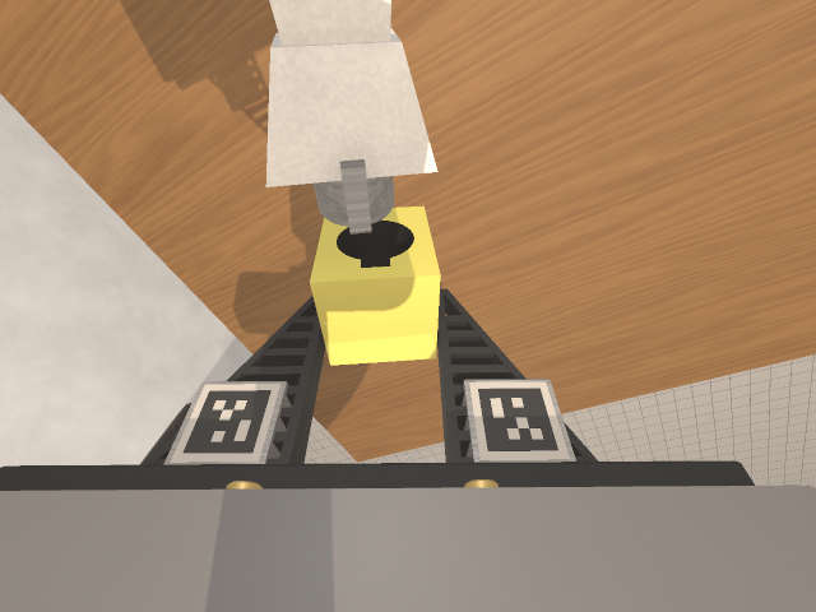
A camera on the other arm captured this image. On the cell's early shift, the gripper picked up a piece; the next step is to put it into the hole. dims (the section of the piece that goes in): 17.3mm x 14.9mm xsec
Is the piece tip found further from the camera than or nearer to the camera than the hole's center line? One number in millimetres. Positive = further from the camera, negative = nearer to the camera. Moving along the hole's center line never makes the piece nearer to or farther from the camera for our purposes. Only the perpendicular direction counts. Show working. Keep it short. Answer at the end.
Tip at (357, 206), hole at (375, 238)
Gap along the axis ≈ 8.1 mm
Pushed straight in, it lands at (361, 241)
Its miss has a component of 1.6 px nearer to the camera
Scale that way ≈ 2.38 px/mm
Offset = 1.6 / 2.38 = 0.7 mm
Final answer: -0.7
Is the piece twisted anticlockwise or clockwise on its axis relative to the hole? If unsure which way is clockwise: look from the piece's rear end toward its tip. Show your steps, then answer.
Across its tip, its midline runs from (321, 209) to (391, 202)
Matched to the hole, that would run from (321, 207) to (392, 204)
So it's rolled about 6° anticlockwise
Final answer: anticlockwise
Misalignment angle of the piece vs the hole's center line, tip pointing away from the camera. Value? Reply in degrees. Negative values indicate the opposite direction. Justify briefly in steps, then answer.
If it were straight, the piece would be seen about 65° from end-on
It's seen about 59° from end-on
Its rear end leans 65 - 59 = 6° nearer to the camera, so its tip points further from the camera
Final answer: 6
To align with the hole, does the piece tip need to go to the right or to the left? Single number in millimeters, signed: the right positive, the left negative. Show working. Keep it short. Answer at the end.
Tip at (357, 206), hole at (375, 238)
Gap along the axis ≈ 8.1 mm
Pushed straight in, it lands at (361, 241)
Its miss has a component of 14.3 px to the left
Scale that way ≈ 4.65 px/mm
Offset = 14.3 / 4.65 = 3.1 mm
Final answer: 3.1
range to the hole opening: 7.9 cm
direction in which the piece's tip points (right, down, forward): [0.01, 0.68, 0.73]
